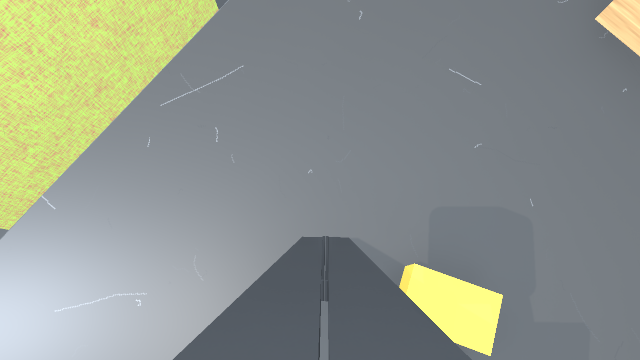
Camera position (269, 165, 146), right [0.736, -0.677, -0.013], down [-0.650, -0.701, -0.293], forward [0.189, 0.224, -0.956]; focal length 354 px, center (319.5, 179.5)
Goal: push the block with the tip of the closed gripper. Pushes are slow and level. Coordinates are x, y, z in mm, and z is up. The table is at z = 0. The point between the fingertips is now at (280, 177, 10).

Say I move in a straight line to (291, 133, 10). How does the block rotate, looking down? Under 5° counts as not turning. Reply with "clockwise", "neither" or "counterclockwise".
counterclockwise

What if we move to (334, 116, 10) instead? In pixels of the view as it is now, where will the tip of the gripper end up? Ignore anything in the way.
(541, 264)

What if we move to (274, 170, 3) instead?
(324, 270)

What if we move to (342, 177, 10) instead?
(435, 142)
